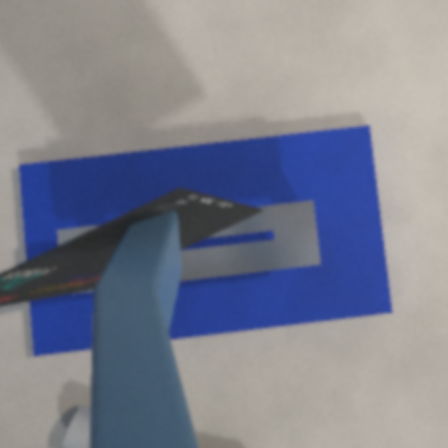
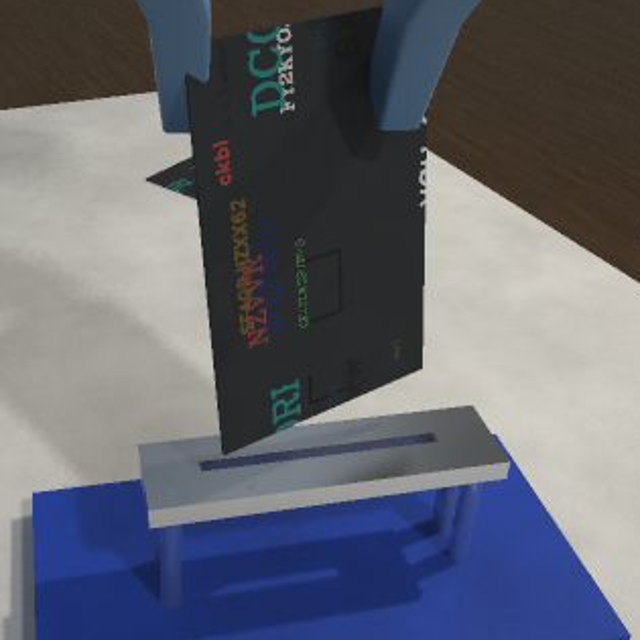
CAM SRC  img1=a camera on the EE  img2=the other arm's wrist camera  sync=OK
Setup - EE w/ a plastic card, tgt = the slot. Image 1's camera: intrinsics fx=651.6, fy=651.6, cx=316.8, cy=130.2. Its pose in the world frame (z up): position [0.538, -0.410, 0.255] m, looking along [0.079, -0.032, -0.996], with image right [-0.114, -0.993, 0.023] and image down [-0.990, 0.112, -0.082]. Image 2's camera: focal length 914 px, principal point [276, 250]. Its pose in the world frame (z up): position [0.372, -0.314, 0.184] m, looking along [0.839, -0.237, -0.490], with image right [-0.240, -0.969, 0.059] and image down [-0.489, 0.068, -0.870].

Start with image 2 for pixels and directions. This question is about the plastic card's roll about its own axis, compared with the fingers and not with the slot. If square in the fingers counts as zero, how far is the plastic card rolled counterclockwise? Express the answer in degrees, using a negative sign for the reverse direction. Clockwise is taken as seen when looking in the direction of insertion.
25

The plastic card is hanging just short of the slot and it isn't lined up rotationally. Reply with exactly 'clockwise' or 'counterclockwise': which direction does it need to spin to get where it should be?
clockwise

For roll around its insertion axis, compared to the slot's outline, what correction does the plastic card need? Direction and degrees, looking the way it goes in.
Clockwise 19°

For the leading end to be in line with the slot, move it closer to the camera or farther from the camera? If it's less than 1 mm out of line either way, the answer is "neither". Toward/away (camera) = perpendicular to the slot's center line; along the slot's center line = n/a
neither

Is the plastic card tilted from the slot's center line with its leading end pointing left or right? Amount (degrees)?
right, 7 degrees

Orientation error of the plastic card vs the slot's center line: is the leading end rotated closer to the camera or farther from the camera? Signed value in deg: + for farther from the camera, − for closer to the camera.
-3

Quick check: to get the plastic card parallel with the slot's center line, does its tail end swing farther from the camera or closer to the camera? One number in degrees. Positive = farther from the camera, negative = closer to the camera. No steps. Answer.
-3
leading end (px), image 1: [182, 248]
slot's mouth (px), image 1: [187, 245]
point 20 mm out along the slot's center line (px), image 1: [175, 251]
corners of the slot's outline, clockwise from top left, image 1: [99, 250], [273, 230], [274, 239], [100, 260]
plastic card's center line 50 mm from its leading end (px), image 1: [119, 251]
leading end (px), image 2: [328, 409]
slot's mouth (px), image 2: [321, 451]
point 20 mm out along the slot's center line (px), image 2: [329, 381]
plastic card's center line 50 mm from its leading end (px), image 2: [320, 201]
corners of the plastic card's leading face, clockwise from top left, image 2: [228, 451], [415, 369], [418, 371], [230, 453]
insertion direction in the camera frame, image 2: [-0.06, 0.87, 0.49]
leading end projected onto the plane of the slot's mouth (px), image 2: [323, 450]
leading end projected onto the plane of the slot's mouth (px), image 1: [188, 244]
